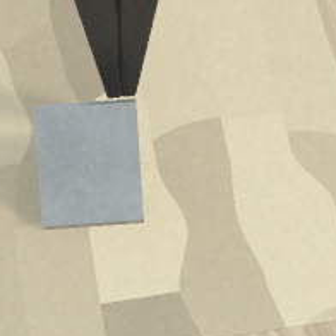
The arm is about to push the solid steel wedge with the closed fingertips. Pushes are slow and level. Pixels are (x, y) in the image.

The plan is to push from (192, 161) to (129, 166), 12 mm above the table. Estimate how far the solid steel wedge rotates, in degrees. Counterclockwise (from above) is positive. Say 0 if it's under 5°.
0
